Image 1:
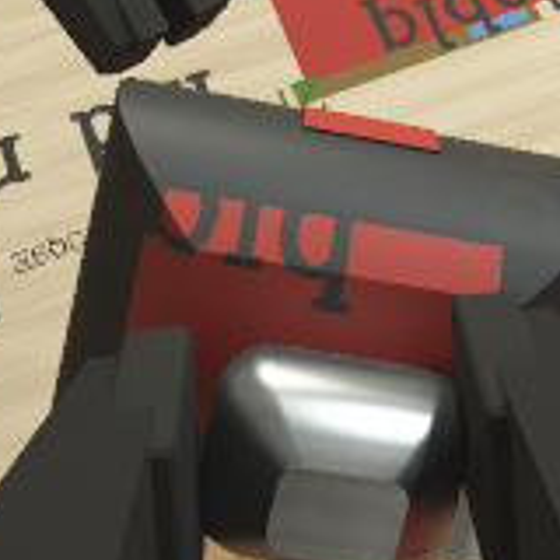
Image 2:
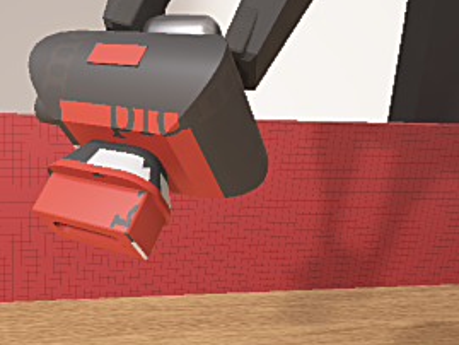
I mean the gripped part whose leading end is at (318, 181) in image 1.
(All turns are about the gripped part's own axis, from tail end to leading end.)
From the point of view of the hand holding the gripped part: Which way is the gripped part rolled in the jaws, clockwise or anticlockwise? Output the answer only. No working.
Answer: clockwise
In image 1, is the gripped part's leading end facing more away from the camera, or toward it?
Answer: away
